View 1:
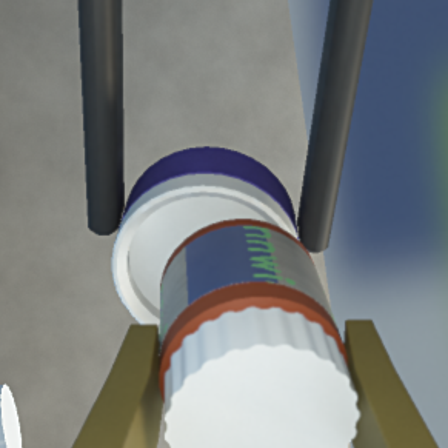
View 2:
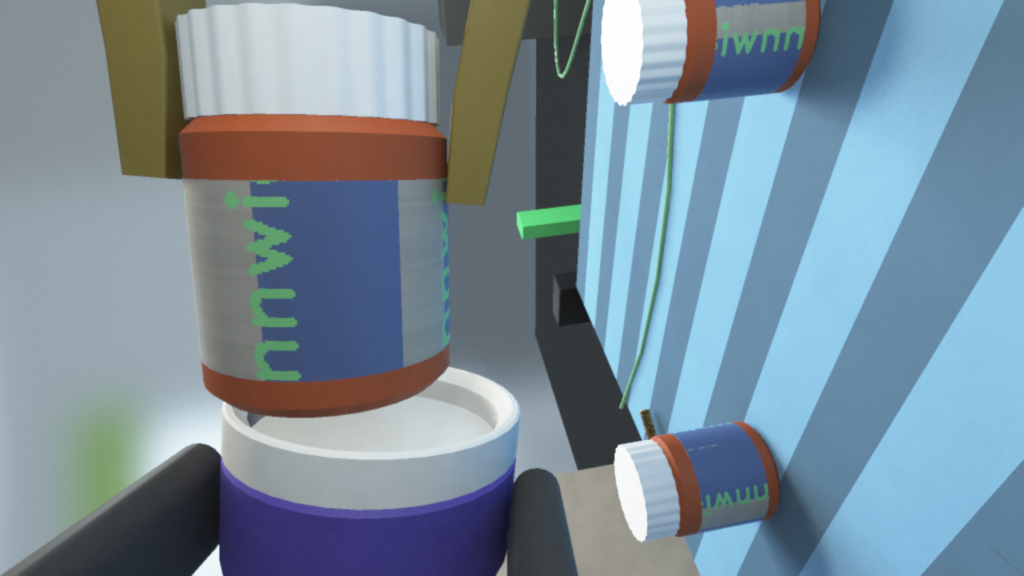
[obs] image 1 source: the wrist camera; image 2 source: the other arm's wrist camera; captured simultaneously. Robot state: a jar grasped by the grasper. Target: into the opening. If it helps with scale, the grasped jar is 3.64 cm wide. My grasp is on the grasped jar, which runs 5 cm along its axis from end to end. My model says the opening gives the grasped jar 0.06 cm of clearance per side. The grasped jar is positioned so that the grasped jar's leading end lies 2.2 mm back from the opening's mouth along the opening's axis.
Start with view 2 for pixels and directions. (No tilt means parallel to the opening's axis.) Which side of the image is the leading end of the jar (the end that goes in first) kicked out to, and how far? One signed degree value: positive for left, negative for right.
-5°
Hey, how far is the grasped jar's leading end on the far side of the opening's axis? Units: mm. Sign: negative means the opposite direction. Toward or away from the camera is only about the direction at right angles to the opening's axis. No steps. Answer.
3
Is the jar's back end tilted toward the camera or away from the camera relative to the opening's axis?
toward
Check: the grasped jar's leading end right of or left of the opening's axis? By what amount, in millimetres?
7 mm left
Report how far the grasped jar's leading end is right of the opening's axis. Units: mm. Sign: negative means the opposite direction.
-7
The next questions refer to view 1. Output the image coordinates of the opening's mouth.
(207, 274)
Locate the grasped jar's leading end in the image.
(239, 287)
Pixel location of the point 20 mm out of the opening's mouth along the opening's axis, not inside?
(204, 323)
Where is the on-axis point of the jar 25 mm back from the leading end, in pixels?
(249, 346)
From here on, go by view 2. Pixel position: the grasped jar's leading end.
(334, 375)
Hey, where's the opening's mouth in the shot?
(379, 396)
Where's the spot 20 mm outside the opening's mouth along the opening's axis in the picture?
(386, 268)
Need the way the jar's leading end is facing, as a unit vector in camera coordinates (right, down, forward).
[-0.01, 0.98, 0.20]
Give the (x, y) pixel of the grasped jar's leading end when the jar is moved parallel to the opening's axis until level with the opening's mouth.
(333, 389)
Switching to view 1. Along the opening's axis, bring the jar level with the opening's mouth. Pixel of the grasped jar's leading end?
(239, 282)
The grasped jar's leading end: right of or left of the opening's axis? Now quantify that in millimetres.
7 mm right
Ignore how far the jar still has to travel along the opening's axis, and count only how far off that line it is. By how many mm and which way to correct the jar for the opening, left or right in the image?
7 mm left
